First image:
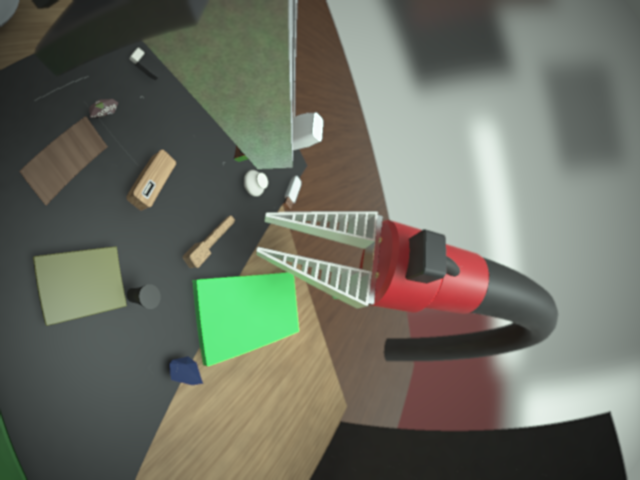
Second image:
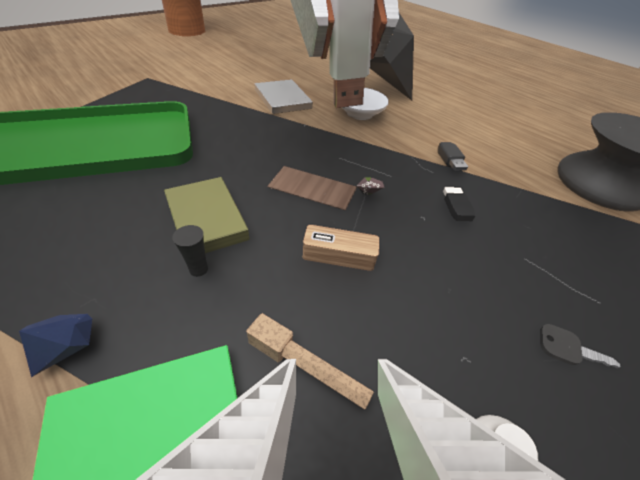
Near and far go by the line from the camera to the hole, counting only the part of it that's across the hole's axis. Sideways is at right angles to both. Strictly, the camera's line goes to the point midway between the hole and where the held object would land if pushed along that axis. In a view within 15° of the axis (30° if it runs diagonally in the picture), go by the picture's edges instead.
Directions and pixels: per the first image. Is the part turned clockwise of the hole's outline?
No.
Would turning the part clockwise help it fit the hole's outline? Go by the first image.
Yes.
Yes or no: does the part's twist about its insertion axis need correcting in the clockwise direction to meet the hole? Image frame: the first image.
Yes
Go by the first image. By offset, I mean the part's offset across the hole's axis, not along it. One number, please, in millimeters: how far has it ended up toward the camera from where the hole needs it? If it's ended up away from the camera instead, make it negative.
-7.3 mm
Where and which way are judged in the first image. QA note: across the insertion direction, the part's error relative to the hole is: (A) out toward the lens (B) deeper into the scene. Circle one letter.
B
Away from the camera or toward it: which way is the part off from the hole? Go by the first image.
away
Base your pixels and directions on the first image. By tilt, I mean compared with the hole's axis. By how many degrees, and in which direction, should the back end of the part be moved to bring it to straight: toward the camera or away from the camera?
5°, away from the camera
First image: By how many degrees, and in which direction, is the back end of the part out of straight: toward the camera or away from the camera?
5°, toward the camera
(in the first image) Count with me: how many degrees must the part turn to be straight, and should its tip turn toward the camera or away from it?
5 degrees, toward the camera.
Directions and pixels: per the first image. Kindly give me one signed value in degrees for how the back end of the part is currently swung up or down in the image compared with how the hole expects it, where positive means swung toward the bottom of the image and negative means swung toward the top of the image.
+3°
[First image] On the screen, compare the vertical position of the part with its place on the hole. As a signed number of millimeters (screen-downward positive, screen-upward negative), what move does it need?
-3.7 mm
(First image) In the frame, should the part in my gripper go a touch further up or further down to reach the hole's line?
up
